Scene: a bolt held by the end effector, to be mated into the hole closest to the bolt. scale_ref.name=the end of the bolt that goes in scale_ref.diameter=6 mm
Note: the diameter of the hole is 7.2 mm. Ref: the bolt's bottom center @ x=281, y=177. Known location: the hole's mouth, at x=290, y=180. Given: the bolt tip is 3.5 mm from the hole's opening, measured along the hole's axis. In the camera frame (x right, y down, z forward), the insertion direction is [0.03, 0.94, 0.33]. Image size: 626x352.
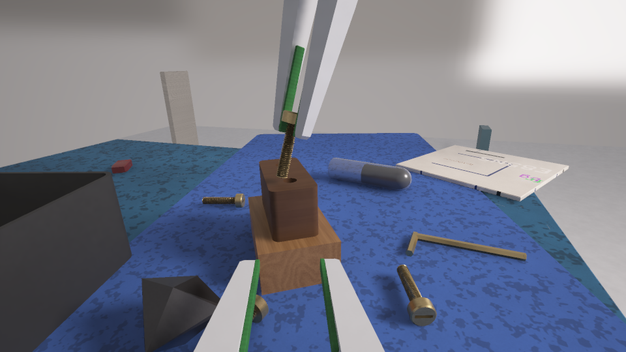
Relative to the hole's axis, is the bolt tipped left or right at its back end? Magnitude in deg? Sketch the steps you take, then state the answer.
Bottom at x=281, y=177
30 mm back along its center line: x=293, y=118
If it were straight, that would be at x=277, y=118
The difference has a component of 15.9 px right
At about 2.07 px/mm, that's 15.9 / 2.07 = 7.7 mm
Its back end leans asin(7.7 / 30) = 15° that way, so its bottom points left
=> 15° right

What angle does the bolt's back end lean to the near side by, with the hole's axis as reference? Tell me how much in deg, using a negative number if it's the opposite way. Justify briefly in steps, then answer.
If it were straight, the bolt would be seen about 71° from end-on
It's seen about 77° from end-on
Its back end leans 77 - 71 = 6° to the far side, so its bottom points to the near side
=> -6

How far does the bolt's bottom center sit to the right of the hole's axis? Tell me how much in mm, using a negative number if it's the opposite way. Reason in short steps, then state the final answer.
Bottom at x=281, y=177, hole at x=290, y=180
Gap along the axis ≈ 3.5 mm
Pushed straight in, it lands at x=281, y=183
Its miss has a component of 8.3 px left
Scale that way ≈ 1.93 px/mm
Offset = 8.3 / 1.93 = 4.3 mm
=> -4.3

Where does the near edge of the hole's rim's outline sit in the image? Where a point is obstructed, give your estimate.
x=290, y=182

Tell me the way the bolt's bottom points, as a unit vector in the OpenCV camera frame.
[-0.22, 0.96, 0.20]

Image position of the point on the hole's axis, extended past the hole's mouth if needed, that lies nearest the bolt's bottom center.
x=289, y=174

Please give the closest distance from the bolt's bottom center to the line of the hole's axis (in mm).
5.6
